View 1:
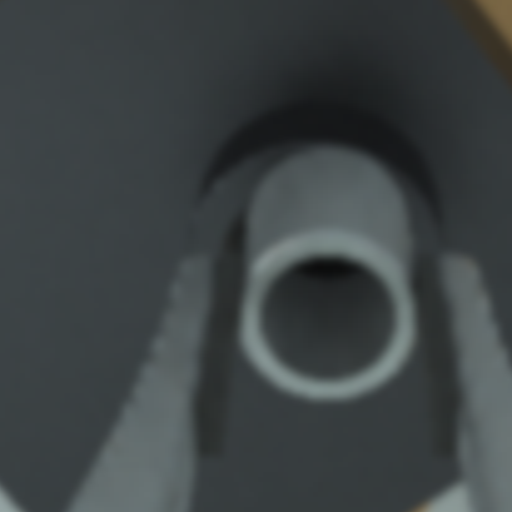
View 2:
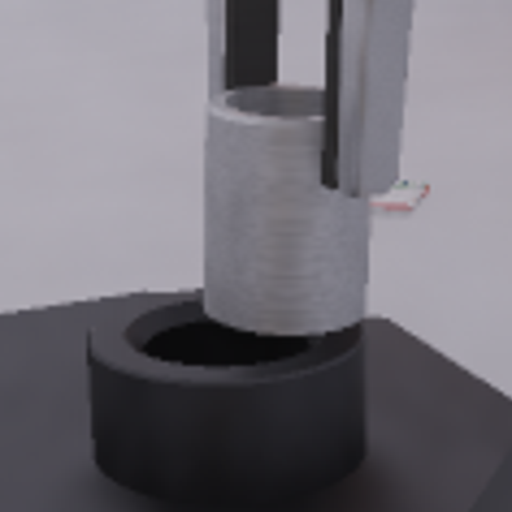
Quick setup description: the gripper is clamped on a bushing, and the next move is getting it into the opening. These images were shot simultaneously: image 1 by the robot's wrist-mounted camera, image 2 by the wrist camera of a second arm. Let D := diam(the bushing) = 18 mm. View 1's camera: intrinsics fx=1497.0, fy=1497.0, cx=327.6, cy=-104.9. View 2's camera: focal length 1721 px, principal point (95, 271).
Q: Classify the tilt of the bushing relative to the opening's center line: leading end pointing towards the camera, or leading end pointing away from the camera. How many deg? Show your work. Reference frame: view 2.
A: If it were straight, the bushing would be seen about 71° from end-on
It's seen about 70° from end-on
Its tail end leans 71 - 70 = 1° towards the camera, so its leading end points away from the camera
So: Away, 1°
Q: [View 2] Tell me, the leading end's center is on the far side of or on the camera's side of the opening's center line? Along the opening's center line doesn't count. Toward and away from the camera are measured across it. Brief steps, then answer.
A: View 2: leading end at (284, 306), opening at (225, 330)
View 1: leading end at (328, 223), opening at (314, 267)
Let g be the gap along the axis, d the offset away from view 2's camera, and s the offset to the right in view 2
s ≈ 6.6 mm
In view 2 it looks 2.5 mm out along the axis: 0.94 g + 0.34 d - 0.01 s = 2.5
In view 1 it looks 1.1 mm across the axis (right is positive): -0.9 d + 0.43 s = 1.1
Solving: g = 2.0 mm, d = 1.9 mm
So: Far side
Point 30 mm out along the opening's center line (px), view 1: (301, 411)
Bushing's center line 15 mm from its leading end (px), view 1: (328, 281)
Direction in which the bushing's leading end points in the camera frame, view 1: [0.00, -0.19, 0.98]
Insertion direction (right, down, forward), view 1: [0.03, -0.23, 0.97]
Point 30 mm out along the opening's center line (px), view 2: (216, 64)
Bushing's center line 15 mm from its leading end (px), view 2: (288, 176)
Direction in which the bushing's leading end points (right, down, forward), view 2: [0.01, 0.95, 0.32]
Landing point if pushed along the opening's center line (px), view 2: (284, 323)
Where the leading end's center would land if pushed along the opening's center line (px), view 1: (328, 215)
